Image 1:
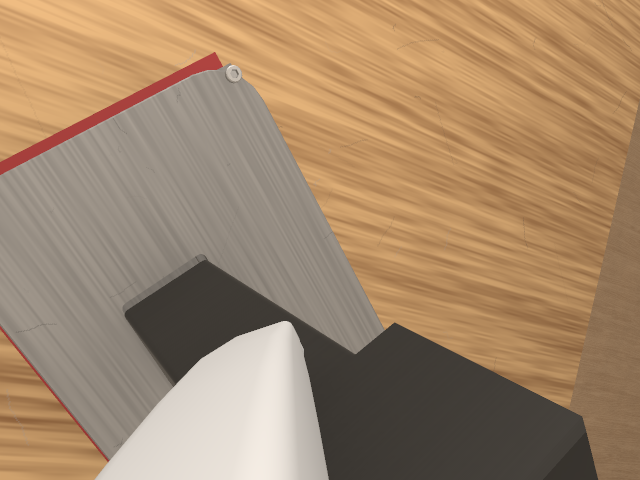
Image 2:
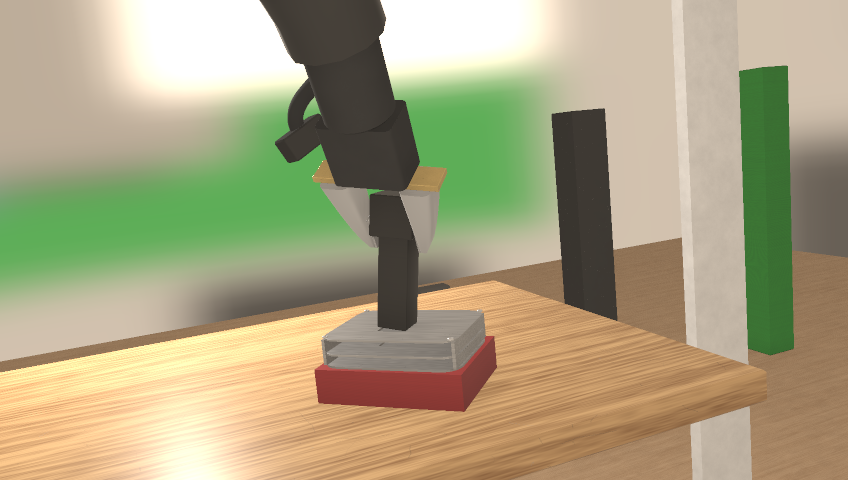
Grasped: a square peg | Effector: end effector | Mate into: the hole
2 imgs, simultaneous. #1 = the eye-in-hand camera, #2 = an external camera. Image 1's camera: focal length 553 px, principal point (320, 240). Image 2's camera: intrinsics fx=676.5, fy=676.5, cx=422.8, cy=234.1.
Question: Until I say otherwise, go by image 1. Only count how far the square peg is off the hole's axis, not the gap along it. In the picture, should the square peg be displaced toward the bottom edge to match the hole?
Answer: No
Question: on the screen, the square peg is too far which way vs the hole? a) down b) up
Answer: a
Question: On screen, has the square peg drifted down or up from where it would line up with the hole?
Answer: Down
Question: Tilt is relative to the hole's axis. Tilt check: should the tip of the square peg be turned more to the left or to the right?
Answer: right
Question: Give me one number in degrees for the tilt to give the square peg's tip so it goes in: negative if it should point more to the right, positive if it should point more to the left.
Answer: -3°
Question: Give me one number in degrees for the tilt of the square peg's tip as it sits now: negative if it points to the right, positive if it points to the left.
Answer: +3°
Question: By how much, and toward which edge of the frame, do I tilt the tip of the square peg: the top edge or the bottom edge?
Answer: 7° toward the bottom edge
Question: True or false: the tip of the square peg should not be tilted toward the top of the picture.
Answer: True
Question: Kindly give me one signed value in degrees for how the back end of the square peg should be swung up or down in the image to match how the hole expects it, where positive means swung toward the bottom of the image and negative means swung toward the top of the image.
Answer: -7°
